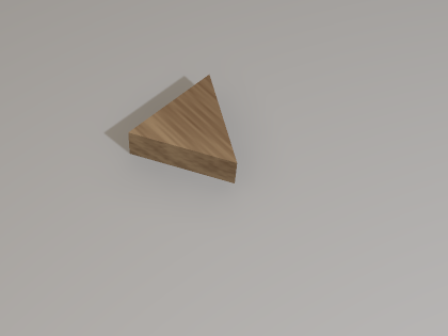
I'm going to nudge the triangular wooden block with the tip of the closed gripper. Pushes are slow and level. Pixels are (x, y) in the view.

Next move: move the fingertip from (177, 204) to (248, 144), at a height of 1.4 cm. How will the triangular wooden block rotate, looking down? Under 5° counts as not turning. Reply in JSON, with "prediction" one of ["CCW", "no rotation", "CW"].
{"prediction": "CCW"}
